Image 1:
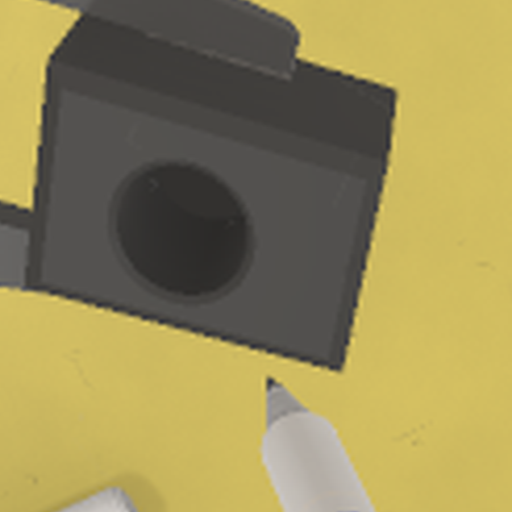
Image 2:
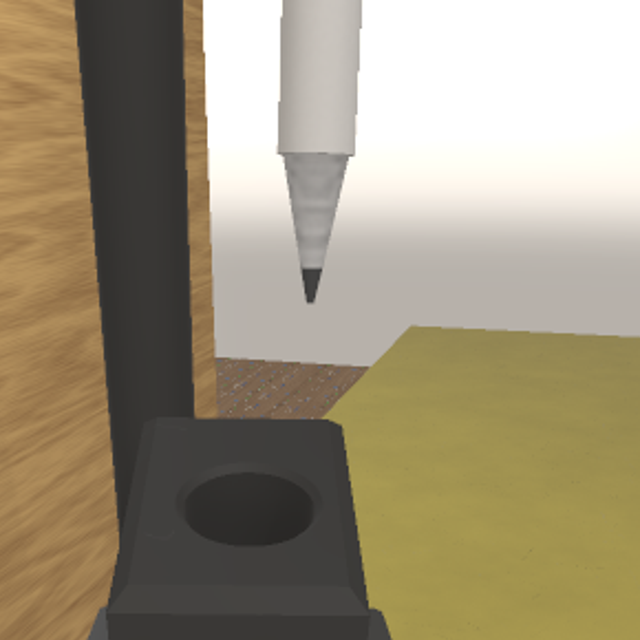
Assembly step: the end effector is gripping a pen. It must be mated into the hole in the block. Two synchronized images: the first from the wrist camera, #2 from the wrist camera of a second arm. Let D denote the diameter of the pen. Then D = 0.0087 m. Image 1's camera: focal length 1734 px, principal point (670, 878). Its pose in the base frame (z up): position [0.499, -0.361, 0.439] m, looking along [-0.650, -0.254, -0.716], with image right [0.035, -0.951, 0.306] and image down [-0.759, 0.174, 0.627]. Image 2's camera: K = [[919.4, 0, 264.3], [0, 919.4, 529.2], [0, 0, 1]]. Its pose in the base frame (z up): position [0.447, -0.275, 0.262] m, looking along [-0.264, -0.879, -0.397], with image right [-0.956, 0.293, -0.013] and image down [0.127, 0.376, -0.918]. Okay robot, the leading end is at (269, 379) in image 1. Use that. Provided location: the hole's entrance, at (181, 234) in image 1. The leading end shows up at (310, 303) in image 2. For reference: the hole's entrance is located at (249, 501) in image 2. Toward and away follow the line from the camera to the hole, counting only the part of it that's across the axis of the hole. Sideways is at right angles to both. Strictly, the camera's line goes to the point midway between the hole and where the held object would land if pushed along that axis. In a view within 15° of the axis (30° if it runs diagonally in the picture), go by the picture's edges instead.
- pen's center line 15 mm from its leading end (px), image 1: (298, 442)
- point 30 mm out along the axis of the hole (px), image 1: (145, 327)
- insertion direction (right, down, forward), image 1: [-0.09, -0.62, 0.78]
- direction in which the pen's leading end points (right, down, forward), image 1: [-0.36, -0.66, 0.66]
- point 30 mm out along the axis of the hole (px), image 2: (251, 250)
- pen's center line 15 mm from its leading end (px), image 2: (315, 166)
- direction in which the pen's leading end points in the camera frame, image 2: [-0.02, 0.95, 0.32]
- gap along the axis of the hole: 0.019 m
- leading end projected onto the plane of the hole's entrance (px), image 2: (303, 443)
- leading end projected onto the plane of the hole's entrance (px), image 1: (283, 318)

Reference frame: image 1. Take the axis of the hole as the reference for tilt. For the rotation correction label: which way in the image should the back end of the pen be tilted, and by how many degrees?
Left, 17.3°

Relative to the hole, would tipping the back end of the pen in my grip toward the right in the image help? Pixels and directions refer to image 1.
No

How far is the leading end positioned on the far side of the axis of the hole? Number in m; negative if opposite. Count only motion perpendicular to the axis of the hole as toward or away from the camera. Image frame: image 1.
0.005

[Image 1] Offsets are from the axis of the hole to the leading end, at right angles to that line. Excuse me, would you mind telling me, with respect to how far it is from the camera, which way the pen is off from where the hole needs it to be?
Too far from the camera

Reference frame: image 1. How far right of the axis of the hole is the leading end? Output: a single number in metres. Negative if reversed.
0.014

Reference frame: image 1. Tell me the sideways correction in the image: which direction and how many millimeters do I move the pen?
Left, 14 mm

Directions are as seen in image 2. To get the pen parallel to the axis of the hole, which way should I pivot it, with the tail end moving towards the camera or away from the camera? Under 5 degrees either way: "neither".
towards

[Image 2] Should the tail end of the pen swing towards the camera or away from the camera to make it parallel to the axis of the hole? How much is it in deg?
17.4 degrees towards
